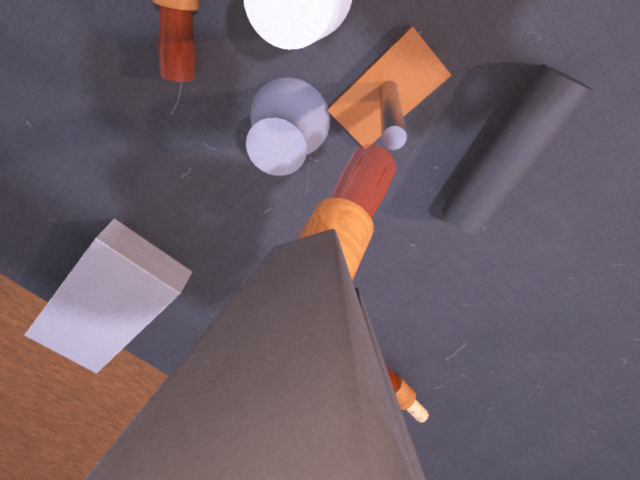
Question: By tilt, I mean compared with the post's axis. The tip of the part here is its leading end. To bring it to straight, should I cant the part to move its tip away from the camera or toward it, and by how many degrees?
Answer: Tip away from the camera, 10°

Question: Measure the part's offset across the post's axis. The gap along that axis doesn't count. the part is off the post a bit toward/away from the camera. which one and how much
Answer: away, 5.6 mm

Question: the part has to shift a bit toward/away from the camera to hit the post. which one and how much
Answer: toward, 5.6 mm

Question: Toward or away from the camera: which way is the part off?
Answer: Away from the camera

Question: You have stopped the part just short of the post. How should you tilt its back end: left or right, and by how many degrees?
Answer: Right, 18°

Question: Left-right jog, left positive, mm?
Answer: -7.9 mm

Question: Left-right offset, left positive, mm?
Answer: 7.9 mm

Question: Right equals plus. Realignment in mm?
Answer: 7.9 mm
